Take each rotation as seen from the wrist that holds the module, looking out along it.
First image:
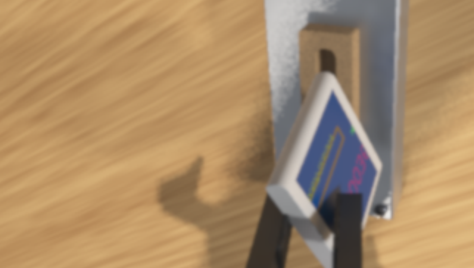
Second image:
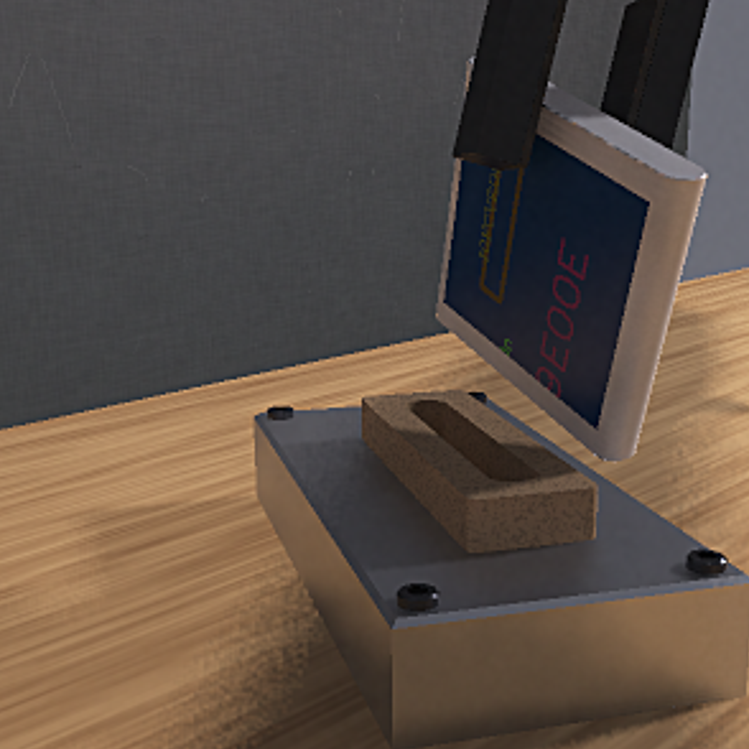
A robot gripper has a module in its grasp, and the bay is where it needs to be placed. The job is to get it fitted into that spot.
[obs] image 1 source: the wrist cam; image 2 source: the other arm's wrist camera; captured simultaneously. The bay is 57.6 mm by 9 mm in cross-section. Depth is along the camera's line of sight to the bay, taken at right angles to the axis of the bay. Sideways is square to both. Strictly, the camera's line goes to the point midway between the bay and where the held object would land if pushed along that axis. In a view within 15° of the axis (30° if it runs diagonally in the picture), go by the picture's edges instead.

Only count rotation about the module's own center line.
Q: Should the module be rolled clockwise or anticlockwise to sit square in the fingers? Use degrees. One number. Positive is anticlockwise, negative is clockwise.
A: -23
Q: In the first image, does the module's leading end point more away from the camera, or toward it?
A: away
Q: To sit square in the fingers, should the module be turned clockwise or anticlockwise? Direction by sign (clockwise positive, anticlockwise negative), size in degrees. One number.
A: 23
